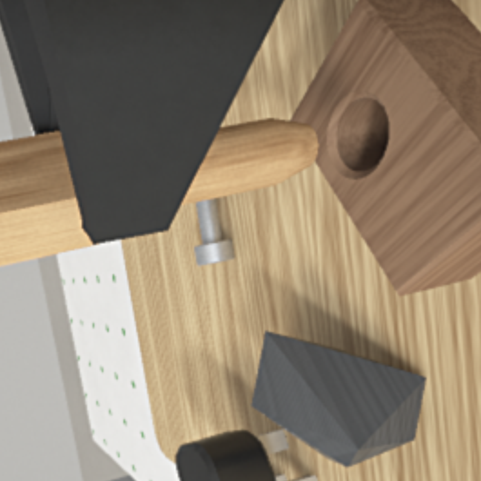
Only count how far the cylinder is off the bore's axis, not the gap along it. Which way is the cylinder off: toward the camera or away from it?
Toward the camera, 5 mm.

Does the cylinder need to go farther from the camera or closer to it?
Farther from the camera, by 5 mm.

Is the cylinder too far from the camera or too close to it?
Too close to the camera, by 5 mm.

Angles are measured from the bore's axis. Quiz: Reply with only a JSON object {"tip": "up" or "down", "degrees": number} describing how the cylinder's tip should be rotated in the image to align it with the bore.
{"tip": "down", "degrees": 2}

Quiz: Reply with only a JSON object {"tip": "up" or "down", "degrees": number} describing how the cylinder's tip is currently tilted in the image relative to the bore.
{"tip": "up", "degrees": 2}

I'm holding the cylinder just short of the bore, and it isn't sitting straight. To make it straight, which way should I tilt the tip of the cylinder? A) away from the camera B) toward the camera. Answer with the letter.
A
